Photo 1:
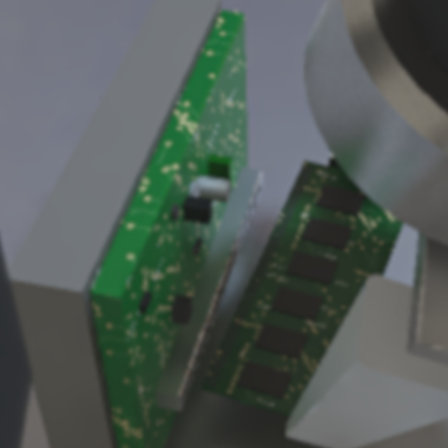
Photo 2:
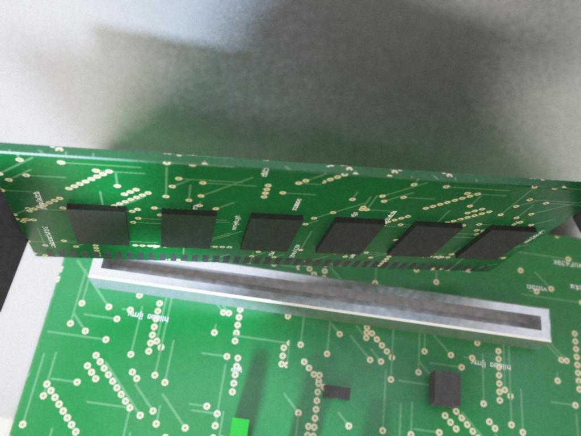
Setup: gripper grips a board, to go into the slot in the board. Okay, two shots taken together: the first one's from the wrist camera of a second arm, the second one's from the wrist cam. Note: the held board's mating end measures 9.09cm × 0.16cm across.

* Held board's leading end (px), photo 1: (255, 268)
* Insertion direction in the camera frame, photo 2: [-0.07, 0.43, 0.90]

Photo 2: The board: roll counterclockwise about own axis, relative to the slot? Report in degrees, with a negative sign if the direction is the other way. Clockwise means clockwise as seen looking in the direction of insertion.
9.2
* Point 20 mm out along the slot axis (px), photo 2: (336, 256)
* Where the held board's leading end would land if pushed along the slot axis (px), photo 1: (233, 264)
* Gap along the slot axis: 7.1 mm
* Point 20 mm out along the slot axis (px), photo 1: (289, 292)
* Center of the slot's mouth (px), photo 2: (322, 292)
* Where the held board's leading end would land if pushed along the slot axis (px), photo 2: (276, 273)

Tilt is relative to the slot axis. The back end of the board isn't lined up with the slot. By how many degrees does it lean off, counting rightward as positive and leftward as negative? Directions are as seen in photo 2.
+7.2°

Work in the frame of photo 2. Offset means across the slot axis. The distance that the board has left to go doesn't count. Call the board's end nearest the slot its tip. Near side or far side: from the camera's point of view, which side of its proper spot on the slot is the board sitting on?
Far side

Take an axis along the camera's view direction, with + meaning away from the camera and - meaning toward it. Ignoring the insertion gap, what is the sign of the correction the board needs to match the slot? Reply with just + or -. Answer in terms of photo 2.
-
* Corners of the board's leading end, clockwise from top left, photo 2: (49, 249), (476, 264), (478, 271), (48, 257)
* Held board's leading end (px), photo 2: (278, 261)
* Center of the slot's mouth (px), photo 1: (225, 281)
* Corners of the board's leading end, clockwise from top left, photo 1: (302, 164), (302, 168), (204, 383), (203, 380)
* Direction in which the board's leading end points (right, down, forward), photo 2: [-0.20, 0.40, 0.89]
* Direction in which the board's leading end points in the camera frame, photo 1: [-0.93, -0.27, 0.24]
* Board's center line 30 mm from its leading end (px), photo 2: (312, 195)
